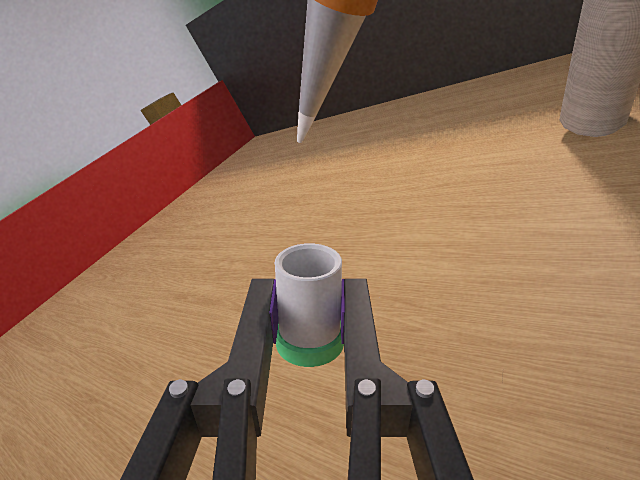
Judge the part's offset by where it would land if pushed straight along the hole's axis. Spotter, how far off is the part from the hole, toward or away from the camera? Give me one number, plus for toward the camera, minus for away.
+2 mm
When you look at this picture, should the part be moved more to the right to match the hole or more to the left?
right
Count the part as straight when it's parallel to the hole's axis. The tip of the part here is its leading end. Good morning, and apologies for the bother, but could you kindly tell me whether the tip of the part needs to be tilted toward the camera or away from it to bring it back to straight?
Toward
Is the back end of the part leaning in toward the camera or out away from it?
toward
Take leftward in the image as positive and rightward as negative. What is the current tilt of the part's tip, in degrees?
15°
